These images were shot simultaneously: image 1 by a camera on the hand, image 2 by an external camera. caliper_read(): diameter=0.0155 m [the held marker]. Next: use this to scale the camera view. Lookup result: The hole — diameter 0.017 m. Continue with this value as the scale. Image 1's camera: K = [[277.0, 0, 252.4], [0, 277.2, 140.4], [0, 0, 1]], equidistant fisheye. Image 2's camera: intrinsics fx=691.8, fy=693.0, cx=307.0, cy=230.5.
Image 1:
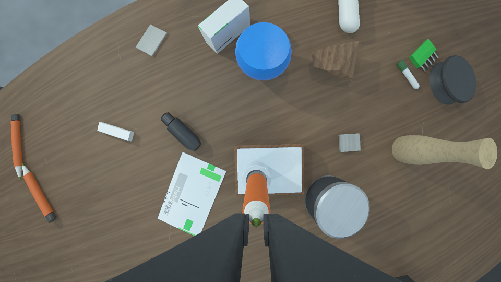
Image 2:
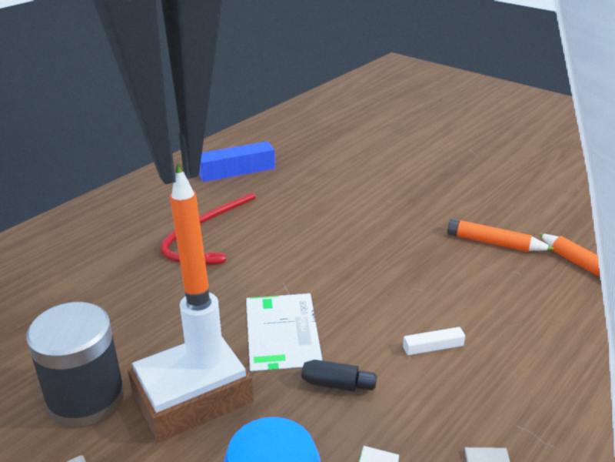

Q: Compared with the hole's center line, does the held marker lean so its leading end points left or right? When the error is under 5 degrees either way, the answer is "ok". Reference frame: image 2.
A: ok
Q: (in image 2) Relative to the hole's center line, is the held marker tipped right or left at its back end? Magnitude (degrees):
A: 1 degree left
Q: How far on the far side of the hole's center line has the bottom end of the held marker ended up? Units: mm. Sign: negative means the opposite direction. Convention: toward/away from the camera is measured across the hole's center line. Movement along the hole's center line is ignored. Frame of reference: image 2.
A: -0.4
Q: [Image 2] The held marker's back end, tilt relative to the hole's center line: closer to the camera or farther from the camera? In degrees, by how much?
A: 5 degrees farther
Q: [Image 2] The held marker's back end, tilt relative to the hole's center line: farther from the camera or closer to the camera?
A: Farther
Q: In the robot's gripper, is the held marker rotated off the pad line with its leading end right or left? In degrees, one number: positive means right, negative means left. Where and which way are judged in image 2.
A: 0
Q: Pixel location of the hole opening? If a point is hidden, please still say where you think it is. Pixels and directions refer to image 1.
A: (256, 180)
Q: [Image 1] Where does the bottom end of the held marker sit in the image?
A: (256, 180)
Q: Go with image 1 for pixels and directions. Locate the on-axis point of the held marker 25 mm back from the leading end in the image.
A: (256, 187)
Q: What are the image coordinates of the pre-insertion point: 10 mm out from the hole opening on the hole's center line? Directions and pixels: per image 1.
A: (256, 181)
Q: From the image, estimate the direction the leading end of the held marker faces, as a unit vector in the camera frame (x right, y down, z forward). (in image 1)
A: [0.02, -0.09, 1.00]
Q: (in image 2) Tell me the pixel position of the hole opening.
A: (198, 302)
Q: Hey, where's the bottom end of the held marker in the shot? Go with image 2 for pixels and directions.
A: (198, 300)
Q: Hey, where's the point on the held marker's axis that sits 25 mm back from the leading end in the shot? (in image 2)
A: (193, 267)
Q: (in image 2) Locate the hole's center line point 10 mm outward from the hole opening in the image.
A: (197, 290)
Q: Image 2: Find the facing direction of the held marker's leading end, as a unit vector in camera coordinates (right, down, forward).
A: [0.05, 0.88, 0.47]
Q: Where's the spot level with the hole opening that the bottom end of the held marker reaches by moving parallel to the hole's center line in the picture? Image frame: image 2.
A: (198, 303)
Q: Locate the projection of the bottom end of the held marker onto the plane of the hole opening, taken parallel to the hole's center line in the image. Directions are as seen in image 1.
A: (256, 179)
